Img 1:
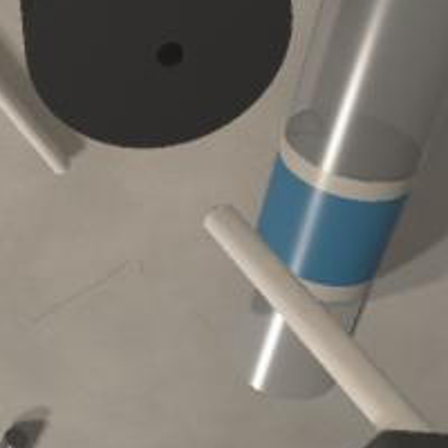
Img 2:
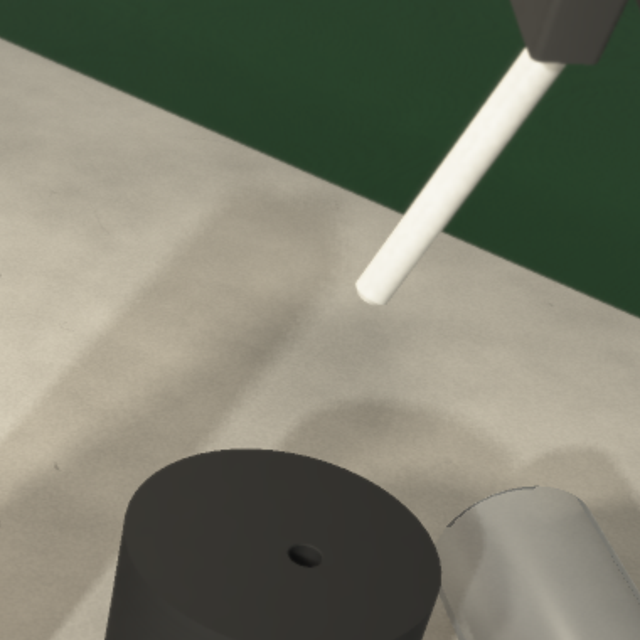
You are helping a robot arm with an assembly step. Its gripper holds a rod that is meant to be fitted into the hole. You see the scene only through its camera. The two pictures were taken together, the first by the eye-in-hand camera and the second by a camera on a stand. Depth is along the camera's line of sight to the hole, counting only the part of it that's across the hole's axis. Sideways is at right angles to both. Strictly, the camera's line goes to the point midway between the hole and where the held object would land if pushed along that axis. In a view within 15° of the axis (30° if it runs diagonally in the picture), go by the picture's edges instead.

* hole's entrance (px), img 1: [171, 55]
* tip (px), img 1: [216, 213]
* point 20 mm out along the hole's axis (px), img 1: [195, 119]
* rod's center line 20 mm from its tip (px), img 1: [311, 321]
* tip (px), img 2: [368, 297]
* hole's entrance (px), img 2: [305, 555]
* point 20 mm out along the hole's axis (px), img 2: [337, 440]
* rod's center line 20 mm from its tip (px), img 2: [471, 157]
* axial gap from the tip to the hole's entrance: 41.9 mm
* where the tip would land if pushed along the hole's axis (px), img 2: [296, 558]
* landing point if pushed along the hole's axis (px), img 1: [162, 58]
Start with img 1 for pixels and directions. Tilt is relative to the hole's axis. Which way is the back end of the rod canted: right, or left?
It's canted right.
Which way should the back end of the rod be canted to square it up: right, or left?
It should be canted left.
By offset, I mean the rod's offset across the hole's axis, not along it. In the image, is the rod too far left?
Yes
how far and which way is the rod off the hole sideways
1.7 mm left
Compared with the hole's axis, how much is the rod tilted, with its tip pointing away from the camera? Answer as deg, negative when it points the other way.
-11
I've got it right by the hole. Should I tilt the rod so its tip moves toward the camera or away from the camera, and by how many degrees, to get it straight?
Tip away from the camera, 11°
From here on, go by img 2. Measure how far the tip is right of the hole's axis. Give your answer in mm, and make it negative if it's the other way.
-1.1
